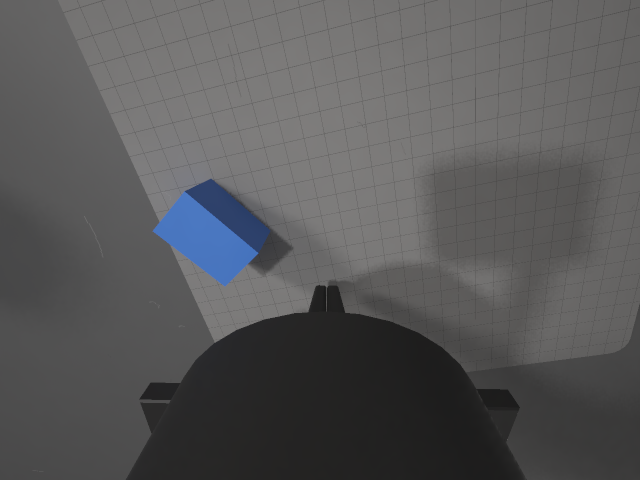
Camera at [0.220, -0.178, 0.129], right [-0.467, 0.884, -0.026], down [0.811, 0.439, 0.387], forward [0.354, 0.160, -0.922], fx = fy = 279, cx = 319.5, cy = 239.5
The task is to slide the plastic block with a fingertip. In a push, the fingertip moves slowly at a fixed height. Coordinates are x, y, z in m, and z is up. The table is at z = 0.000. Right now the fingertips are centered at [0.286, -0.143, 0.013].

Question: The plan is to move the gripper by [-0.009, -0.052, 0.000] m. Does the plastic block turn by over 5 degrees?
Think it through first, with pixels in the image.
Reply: The push goes from [326, 290] to [233, 228].
In the image, it goes mostly left.
The center of mass is at [217, 230].
The push's line passes above the center of mass.
Pushing left, above the center of mass, turns it counterclockwise.
Answer: Yes
